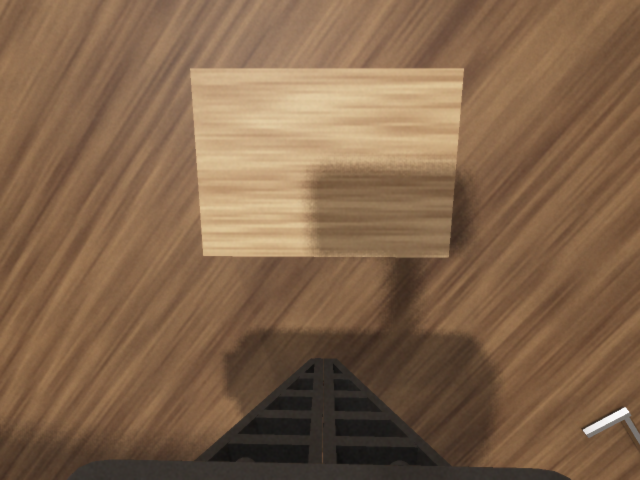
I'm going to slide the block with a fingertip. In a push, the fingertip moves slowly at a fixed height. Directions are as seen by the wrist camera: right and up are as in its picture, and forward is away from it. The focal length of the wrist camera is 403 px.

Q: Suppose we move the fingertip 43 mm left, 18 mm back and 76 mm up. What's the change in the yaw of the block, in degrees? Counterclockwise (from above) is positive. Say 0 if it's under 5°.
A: -34
